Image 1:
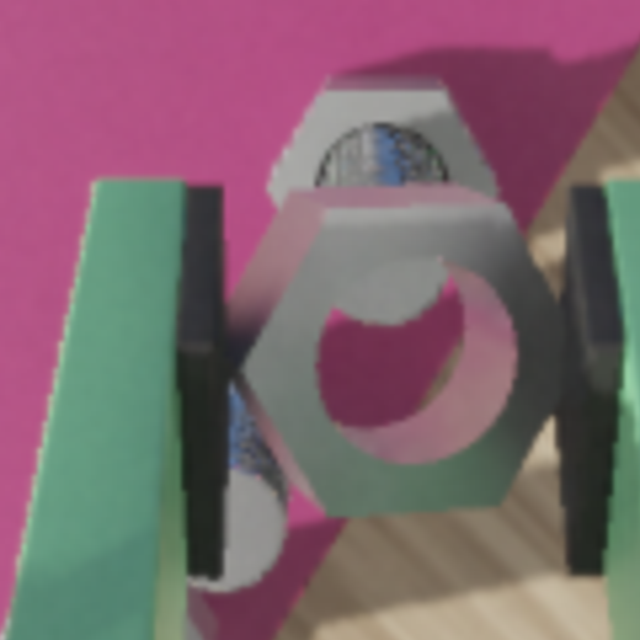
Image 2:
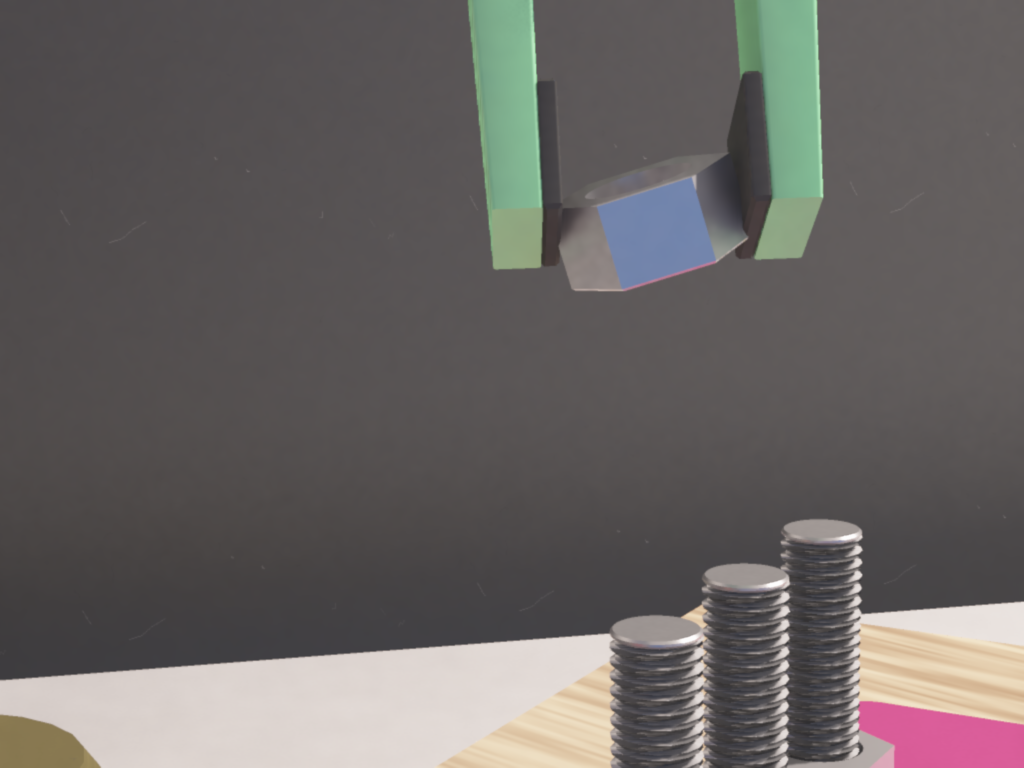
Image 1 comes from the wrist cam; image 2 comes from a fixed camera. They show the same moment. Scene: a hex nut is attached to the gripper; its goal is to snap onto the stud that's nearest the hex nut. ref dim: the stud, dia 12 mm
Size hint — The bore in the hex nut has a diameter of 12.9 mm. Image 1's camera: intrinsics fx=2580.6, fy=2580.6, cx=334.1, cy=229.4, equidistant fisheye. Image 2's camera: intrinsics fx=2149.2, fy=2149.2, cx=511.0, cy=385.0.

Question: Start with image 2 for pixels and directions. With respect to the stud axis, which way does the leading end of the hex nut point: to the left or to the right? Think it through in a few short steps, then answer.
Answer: Leading end at x=662, y=263
10 mm back along its center line: x=638, y=182
If it were straight, that would be at x=662, y=178
The difference has a component of 23.9 px to the left
At about 8.6 px/mm, that's 23.9 / 8.6 = 2.8 mm
Its rear end leans asin(2.8 / 10) = 16° that way, so its leading end points to the right
Answer: right
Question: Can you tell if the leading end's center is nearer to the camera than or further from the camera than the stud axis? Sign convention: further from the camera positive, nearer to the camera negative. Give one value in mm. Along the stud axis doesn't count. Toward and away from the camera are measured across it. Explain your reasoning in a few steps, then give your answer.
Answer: Leading end at x=662, y=263, stud at x=656, y=628
Gap along the axis ≈ 45.8 mm
Pushed straight on, it lands at x=664, y=638
Its miss has a component of 9.7 px nearer to the camera
Scale that way ≈ 2.43 px/mm
Offset = 9.7 / 2.43 = 4.0 mm
Answer: -4.0
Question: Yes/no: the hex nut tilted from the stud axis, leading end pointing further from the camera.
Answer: yes
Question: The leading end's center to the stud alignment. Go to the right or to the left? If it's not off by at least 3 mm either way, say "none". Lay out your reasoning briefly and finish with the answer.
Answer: Leading end at x=662, y=263, stud at x=656, y=628
Gap along the axis ≈ 45.8 mm
Pushed straight on, it lands at x=664, y=638
Its miss has a component of 7.7 px to the right
Scale that way ≈ 8.2 px/mm
Offset = 7.7 / 8.2 = 0.9 mm
Answer: none
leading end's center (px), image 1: x=371, y=331
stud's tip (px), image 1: x=381, y=257
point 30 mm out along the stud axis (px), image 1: x=381, y=338
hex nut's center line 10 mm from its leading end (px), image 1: x=416, y=360
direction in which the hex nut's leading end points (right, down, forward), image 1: [-0.26, -0.14, 0.95]
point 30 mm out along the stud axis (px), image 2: x=655, y=388
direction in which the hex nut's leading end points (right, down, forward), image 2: [0.30, 0.93, 0.22]
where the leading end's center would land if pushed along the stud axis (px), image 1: x=374, y=209
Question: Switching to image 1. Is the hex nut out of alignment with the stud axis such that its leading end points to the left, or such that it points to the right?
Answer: left
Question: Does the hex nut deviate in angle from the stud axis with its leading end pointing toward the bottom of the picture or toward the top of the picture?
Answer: down
